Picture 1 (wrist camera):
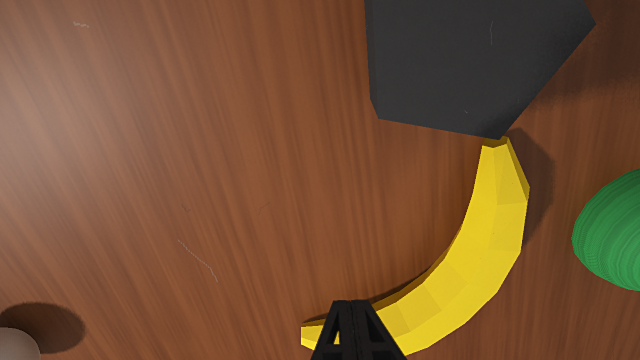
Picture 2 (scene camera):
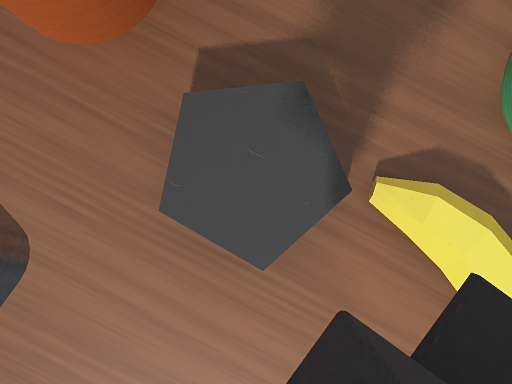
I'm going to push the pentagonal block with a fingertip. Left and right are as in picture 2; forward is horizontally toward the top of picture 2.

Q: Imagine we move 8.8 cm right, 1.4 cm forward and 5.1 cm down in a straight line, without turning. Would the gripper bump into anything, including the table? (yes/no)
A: no
